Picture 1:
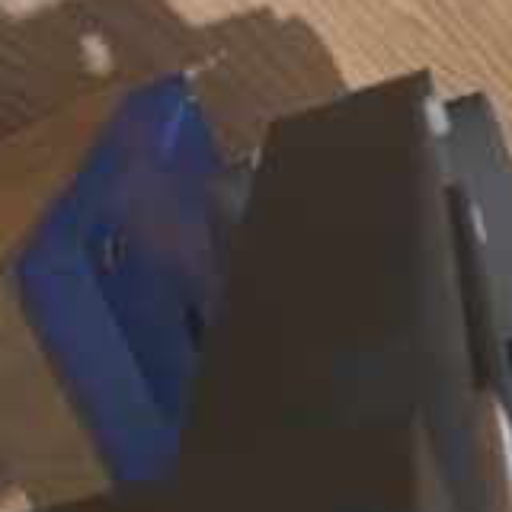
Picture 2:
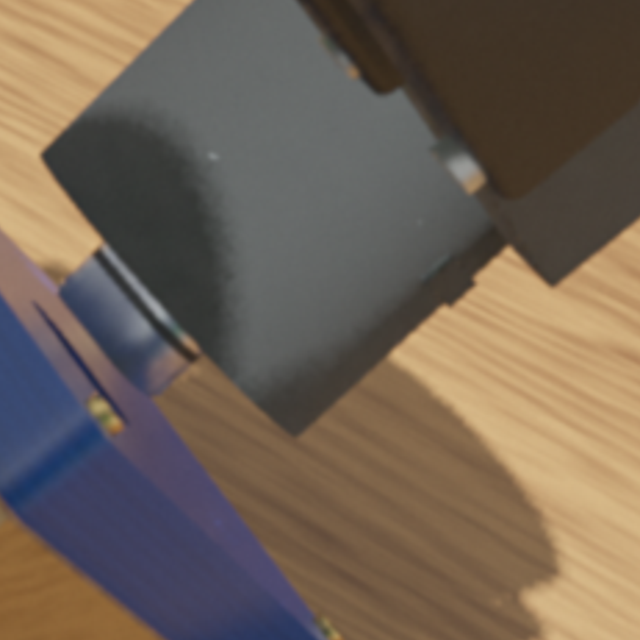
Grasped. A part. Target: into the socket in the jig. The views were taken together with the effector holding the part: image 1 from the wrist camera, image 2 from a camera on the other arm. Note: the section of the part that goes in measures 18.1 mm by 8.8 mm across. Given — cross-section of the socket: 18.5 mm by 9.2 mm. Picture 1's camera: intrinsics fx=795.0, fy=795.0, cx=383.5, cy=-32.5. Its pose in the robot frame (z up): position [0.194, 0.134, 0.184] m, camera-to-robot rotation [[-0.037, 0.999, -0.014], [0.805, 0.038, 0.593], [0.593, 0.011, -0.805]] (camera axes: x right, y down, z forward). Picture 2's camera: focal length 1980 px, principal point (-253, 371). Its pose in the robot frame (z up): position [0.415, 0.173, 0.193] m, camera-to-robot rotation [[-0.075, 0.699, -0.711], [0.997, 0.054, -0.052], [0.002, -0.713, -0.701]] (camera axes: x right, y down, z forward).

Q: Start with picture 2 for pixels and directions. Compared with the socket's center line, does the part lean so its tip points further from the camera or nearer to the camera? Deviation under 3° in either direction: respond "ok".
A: Further
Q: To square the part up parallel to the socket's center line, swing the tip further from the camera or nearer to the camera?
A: Nearer
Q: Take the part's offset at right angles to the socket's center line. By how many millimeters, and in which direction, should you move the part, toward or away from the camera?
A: 10 mm toward the camera
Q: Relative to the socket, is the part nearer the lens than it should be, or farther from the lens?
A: Farther
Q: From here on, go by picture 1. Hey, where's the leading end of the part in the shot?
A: (214, 291)
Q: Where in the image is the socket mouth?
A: (206, 349)
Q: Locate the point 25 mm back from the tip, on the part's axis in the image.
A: (335, 259)
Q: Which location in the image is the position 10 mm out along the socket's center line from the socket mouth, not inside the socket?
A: (257, 333)
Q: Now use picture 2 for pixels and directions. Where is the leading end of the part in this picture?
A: (103, 343)
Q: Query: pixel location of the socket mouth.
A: (79, 361)
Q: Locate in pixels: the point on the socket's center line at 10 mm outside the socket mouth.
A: (154, 301)
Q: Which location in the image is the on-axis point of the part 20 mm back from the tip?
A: (238, 214)
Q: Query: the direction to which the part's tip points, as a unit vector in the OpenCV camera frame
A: [-0.68, 0.69, 0.27]
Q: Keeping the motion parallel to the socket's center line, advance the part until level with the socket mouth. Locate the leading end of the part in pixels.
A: (85, 357)
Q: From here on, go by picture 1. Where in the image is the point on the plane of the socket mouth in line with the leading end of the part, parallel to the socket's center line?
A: (202, 295)
